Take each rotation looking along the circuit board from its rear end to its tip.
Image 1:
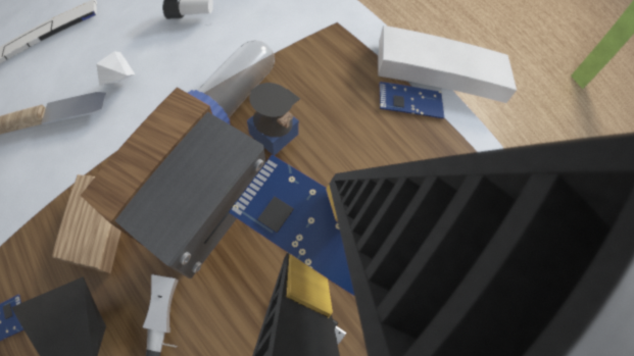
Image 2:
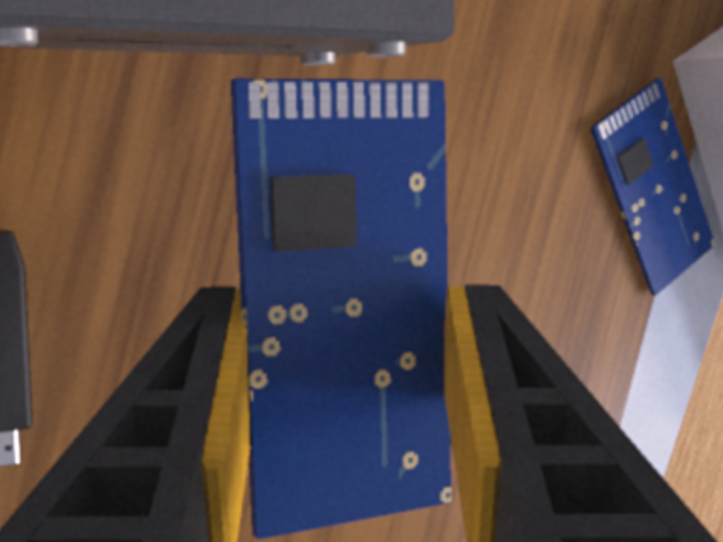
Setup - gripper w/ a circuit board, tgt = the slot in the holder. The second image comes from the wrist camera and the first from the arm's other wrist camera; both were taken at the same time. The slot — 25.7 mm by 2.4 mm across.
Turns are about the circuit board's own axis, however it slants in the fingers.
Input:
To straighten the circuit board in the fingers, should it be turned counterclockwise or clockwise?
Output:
Counterclockwise
